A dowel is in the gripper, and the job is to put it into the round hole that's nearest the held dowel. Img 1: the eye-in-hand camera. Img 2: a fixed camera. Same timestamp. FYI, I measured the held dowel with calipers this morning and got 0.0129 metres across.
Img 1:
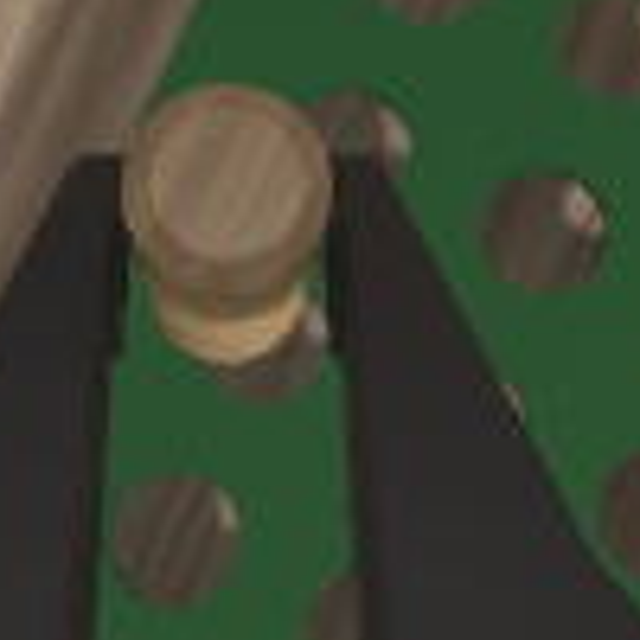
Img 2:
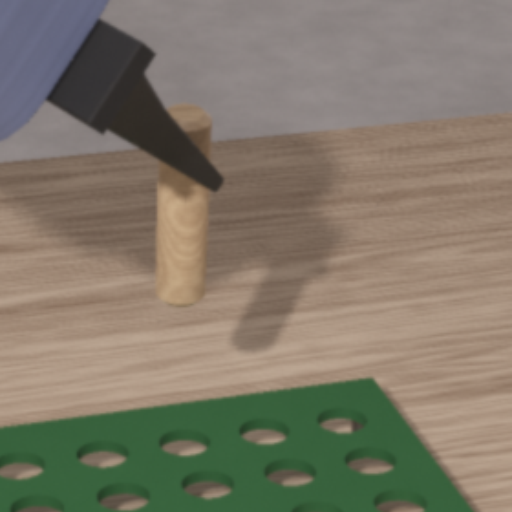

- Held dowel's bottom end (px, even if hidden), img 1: [226, 287]
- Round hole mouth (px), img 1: [261, 338]
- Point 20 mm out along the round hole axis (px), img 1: [246, 310]
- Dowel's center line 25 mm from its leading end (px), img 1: [226, 246]
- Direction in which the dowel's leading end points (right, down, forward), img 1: [0.00, 0.21, 0.98]
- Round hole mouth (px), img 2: [184, 442]
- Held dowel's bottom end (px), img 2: [180, 297]
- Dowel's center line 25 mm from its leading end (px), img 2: [182, 212]
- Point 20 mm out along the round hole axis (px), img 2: [184, 377]
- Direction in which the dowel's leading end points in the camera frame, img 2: [-0.06, 0.80, 0.60]
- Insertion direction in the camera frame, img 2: [-0.03, 0.85, 0.52]
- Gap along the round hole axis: 4.4 cm
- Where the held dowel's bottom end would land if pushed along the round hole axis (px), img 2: [180, 444]
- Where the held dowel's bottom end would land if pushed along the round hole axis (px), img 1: [264, 353]
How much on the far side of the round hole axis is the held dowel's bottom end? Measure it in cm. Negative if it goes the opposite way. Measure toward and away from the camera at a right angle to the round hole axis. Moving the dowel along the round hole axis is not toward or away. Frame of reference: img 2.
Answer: -0.1
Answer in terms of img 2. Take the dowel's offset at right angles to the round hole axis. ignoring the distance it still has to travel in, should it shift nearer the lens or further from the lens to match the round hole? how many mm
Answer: further from the lens, 1 mm
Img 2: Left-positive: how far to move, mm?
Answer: -1 mm
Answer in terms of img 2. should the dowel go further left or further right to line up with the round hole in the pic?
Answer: further right
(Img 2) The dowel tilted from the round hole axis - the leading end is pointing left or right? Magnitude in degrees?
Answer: Left, 1.6 degrees
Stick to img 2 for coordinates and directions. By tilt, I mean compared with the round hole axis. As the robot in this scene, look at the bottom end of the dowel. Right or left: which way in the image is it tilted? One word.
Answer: left
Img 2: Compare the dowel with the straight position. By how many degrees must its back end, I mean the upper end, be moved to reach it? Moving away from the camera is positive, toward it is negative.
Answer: +5.4°
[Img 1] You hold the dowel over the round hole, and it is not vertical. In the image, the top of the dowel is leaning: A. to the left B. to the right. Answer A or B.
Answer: B
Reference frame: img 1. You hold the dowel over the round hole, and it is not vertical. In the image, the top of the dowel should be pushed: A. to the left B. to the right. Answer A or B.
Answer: A
